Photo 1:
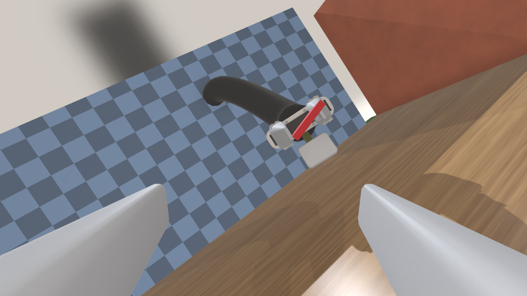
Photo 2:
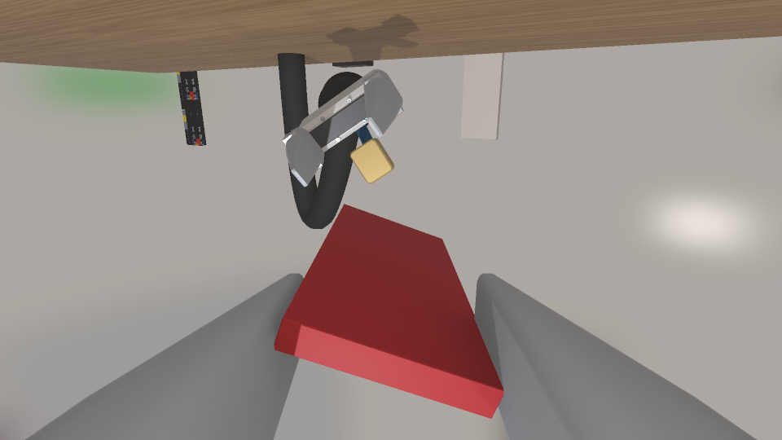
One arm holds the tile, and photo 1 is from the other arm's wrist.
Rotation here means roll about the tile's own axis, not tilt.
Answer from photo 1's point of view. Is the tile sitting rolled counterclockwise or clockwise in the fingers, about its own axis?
Counterclockwise
